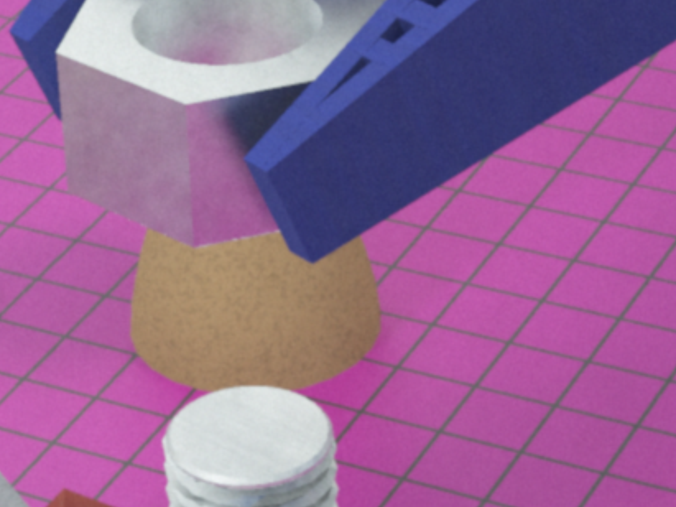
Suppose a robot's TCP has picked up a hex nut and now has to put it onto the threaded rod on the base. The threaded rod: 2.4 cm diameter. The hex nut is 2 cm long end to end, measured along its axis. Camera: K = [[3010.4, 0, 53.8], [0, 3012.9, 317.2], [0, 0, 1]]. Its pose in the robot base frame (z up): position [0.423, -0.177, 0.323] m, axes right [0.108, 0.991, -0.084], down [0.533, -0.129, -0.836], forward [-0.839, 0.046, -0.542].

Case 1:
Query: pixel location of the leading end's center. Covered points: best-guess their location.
[232, 162]
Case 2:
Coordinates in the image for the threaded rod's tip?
[248, 431]
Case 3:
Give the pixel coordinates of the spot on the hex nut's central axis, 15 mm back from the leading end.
[228, 59]
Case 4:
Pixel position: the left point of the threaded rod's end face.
[169, 435]
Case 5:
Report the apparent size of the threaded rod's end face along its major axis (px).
158
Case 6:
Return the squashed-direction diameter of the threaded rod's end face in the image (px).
91
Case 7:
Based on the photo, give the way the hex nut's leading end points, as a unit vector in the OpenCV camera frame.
[0.07, 0.85, 0.53]
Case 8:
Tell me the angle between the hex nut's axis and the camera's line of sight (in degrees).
61
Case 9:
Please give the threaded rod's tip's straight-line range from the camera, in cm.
41.5 cm
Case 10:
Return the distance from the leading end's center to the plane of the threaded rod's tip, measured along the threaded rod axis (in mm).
42.7
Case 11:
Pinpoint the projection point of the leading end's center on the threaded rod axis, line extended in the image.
[232, 162]
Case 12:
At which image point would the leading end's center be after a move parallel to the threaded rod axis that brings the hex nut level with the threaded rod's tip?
[248, 431]
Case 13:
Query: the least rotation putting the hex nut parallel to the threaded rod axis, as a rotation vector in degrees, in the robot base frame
[1, 1, 0]
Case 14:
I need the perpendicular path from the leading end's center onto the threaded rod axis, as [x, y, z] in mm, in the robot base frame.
[0.0, 0.0, 0.0]
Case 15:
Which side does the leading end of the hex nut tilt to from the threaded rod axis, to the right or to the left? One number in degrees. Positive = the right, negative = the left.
-1
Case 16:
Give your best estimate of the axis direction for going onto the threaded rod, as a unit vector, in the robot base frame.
[0.00, 0.00, -1.00]
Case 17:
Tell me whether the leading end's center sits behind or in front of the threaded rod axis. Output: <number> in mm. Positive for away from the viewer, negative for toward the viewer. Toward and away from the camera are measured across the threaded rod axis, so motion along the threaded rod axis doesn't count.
0.0
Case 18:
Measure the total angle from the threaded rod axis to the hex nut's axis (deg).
1
